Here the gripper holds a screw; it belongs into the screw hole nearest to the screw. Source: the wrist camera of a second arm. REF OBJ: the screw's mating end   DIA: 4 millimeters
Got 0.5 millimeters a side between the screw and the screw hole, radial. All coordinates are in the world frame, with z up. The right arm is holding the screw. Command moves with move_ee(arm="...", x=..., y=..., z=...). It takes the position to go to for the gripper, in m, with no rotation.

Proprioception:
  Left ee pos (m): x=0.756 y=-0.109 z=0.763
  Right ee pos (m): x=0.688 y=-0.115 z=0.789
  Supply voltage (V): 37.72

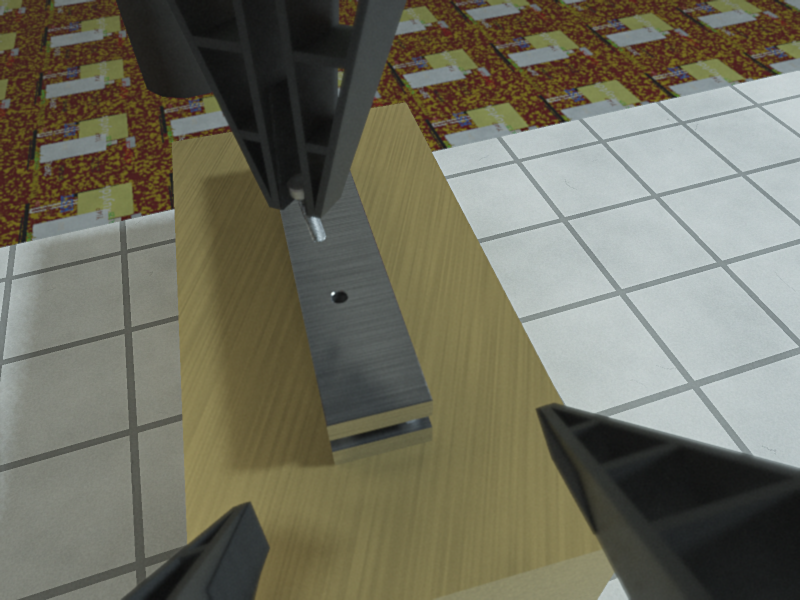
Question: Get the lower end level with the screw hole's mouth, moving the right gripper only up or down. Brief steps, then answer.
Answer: Now at x=0.688 y=-0.115 z=0.789
Move by x=0.000 y=0.000 z=-0.024
x: 0.688 + 0.000 = 0.688
y: -0.115 + 0.000 = -0.115
z: 0.789 - 0.024 = 0.765
=> move_ee(arm="right", x=0.688, y=-0.115, z=0.765)
